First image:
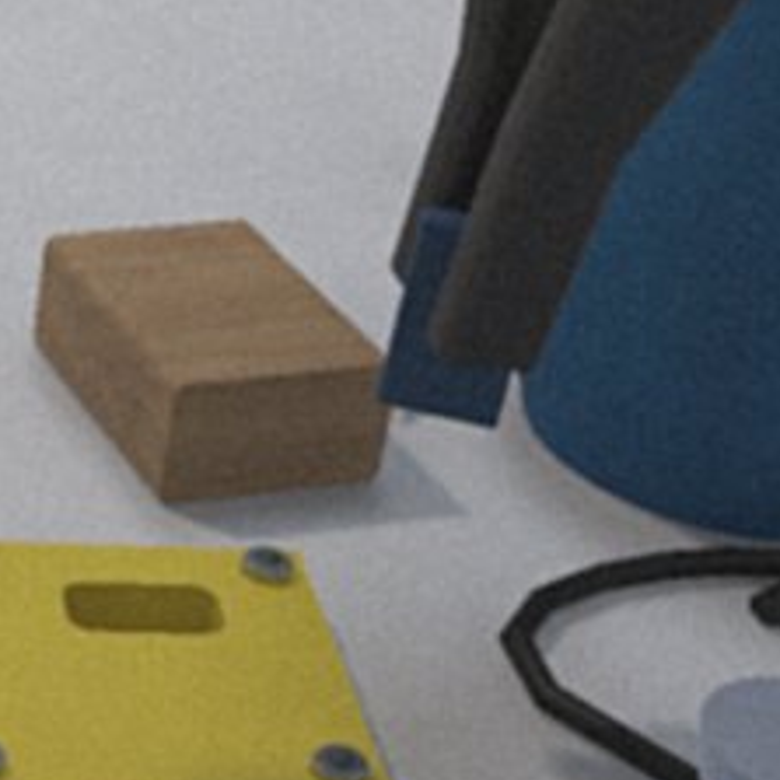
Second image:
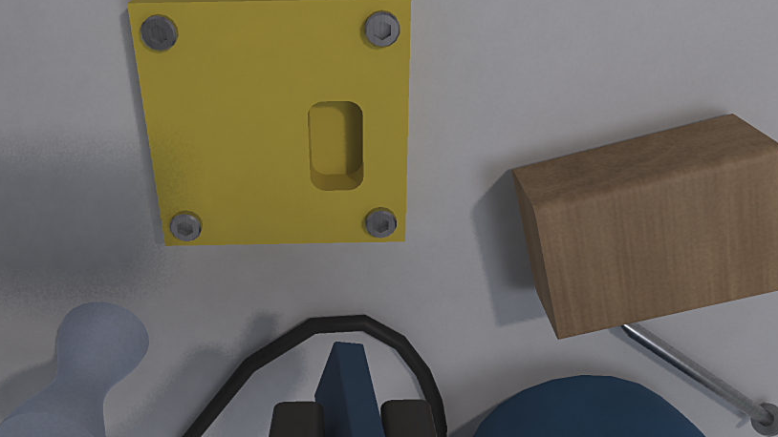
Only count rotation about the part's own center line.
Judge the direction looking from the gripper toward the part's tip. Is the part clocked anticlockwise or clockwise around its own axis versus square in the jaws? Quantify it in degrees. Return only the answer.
Clockwise, 17°
